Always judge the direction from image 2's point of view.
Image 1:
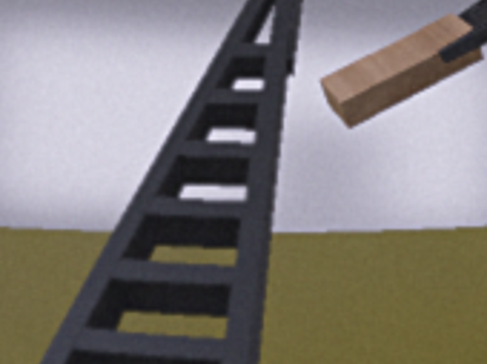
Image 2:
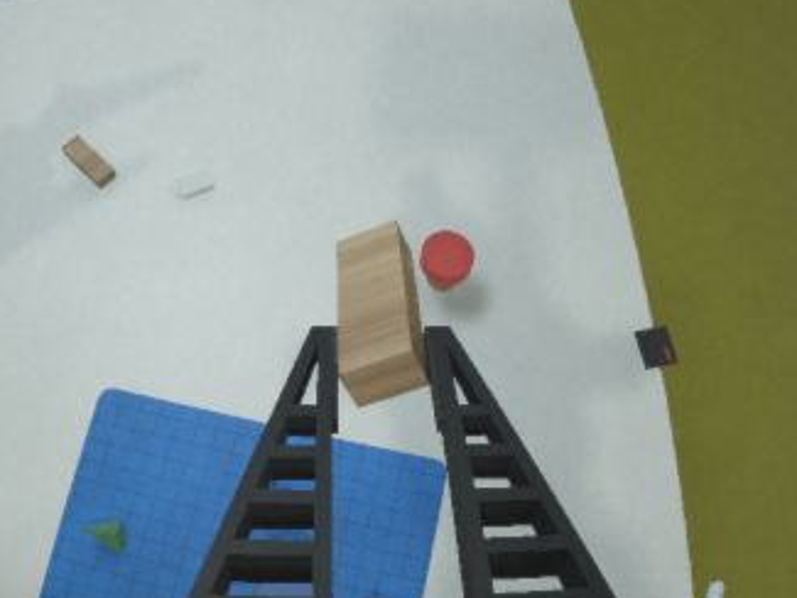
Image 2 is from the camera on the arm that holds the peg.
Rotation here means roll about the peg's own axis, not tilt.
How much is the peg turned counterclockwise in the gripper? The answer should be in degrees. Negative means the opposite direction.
25
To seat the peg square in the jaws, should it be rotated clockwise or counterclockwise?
Clockwise
